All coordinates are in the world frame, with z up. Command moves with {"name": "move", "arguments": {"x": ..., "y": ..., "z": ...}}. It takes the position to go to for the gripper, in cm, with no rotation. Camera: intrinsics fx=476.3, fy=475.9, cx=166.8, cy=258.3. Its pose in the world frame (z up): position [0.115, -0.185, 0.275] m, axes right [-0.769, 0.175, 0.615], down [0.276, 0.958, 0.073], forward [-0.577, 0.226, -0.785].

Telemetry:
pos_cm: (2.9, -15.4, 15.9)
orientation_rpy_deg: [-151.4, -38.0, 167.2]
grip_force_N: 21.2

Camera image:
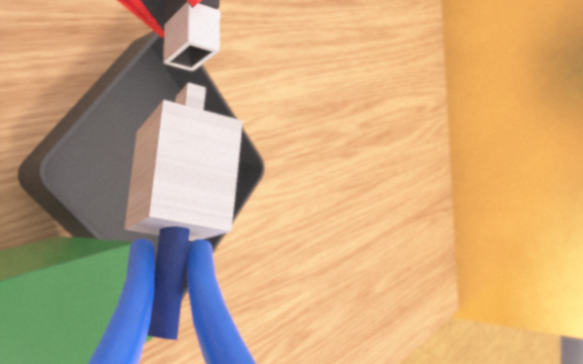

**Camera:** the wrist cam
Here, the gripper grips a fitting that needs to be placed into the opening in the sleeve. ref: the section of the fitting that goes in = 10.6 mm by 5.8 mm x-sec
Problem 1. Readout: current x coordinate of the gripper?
2.9

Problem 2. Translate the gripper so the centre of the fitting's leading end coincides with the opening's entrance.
{"name": "move", "arguments": {"x": 2.5, "y": -16.5, "z": 15.8}}

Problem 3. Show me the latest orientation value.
[-151.4, -38.0, 167.2]

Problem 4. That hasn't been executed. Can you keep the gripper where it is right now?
{"name": "move", "arguments": {"x": 2.9, "y": -15.4, "z": 15.9}}
